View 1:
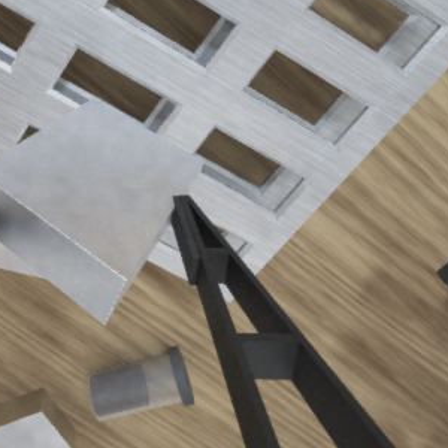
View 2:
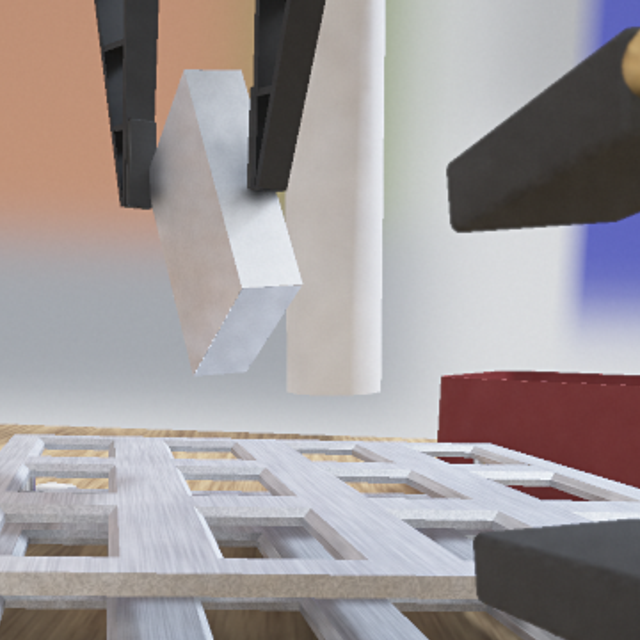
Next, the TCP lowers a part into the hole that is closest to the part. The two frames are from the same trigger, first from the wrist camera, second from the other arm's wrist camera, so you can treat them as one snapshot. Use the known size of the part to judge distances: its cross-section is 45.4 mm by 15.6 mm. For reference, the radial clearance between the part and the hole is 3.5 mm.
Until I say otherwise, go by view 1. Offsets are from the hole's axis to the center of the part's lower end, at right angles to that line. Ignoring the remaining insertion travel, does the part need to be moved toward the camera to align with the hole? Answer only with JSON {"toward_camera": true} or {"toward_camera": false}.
{"toward_camera": true}
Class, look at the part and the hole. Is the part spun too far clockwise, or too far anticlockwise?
anticlockwise
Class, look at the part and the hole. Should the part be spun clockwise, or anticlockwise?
clockwise
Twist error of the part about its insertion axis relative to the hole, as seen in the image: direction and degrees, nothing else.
counterclockwise 13°
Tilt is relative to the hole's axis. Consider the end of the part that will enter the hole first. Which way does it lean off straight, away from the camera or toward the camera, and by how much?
Away from the camera, 11°
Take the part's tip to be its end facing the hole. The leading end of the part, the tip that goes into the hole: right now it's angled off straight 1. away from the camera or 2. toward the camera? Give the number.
1
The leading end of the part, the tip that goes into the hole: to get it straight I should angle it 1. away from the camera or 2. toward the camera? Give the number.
2
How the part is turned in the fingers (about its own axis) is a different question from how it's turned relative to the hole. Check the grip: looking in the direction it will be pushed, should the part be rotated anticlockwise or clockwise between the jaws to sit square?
It should be rotated anticlockwise between the jaws.
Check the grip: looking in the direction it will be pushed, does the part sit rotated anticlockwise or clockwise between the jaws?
It sits rotated clockwise between the jaws.
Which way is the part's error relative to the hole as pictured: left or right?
Right
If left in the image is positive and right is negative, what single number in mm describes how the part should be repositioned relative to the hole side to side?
+5.3 mm
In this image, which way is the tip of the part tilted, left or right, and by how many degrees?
Right, 28 degrees
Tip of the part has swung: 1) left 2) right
2
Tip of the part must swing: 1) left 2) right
1
